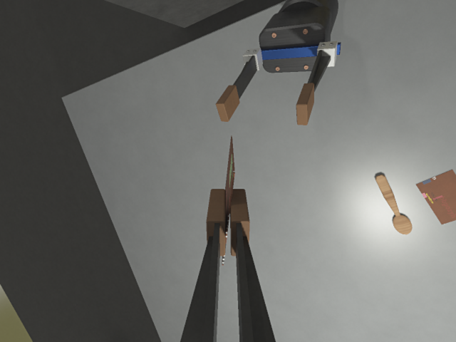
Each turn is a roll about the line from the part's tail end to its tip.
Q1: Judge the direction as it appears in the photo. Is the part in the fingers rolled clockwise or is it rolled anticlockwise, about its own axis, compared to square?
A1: Clockwise
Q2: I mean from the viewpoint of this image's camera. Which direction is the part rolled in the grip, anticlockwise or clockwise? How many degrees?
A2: 6° clockwise
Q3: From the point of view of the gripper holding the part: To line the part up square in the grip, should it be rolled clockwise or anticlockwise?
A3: Anticlockwise
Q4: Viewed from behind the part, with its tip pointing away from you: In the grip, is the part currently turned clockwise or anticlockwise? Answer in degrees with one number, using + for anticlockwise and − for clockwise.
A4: -6
